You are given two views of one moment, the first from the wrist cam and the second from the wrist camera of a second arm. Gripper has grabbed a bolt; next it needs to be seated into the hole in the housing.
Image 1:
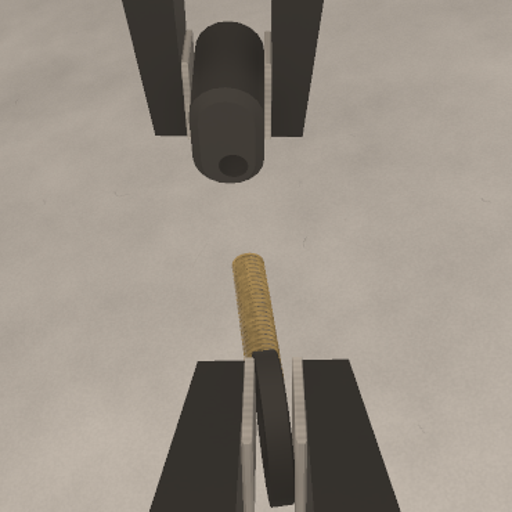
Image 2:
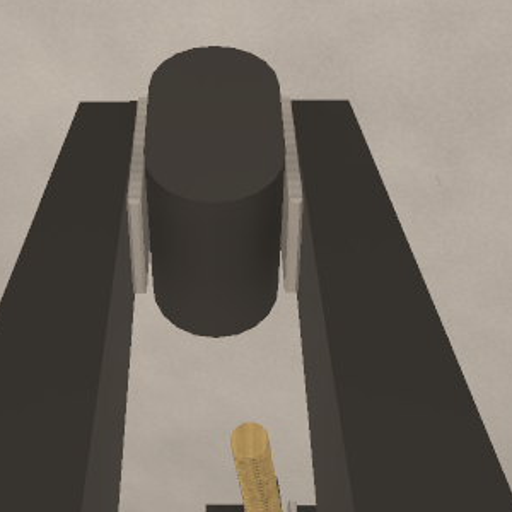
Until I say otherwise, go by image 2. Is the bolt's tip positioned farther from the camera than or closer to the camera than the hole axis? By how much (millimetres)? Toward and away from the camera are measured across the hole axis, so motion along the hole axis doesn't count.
closer, 10 mm
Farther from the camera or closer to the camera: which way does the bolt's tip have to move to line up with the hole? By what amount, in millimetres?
farther, 10 mm
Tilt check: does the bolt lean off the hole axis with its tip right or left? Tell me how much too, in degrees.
left, 7 deg
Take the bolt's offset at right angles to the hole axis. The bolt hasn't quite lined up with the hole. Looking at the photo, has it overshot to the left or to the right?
It has overshot to the right.
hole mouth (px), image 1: (233, 166)
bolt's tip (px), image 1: (247, 263)
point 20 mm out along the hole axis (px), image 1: (230, 233)
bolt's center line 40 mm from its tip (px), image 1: (278, 464)
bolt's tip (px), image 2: (249, 439)
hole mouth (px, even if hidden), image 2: (223, 224)
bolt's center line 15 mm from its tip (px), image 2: (259, 492)
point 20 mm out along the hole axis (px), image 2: (223, 314)
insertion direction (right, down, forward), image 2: [-0.01, -0.81, -0.59]
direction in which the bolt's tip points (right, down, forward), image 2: [-0.14, -0.82, -0.56]
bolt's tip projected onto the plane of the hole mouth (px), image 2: (253, 285)
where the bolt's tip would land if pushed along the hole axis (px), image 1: (250, 129)
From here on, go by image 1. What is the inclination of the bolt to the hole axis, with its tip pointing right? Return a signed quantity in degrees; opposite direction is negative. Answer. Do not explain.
-7
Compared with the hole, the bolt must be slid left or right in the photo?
Left
